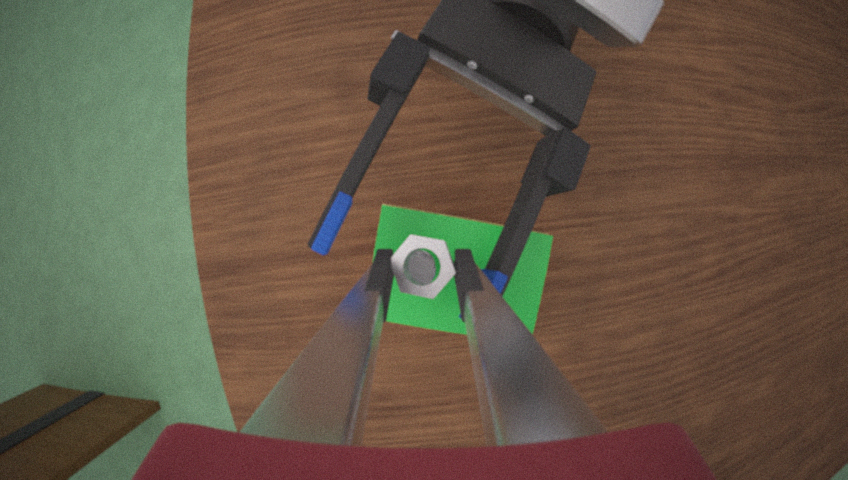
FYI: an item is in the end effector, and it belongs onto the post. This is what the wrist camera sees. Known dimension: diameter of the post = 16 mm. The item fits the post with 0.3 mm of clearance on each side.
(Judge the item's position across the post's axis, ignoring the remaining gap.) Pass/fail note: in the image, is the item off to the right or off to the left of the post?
Off to the right
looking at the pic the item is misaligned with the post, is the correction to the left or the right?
to the left
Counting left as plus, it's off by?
-3 mm
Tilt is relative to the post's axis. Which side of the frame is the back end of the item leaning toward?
Left
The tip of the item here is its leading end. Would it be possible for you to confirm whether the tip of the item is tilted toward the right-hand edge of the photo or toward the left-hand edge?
It is tilted toward the right-hand edge.
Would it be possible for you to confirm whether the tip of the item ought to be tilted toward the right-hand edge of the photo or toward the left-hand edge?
It ought to be tilted toward the left-hand edge.
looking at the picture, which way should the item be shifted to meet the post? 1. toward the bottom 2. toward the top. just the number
1
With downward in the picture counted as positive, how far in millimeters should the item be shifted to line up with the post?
+3 mm
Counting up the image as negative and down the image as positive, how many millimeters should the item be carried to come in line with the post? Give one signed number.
+3 mm
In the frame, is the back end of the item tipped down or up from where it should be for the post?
up
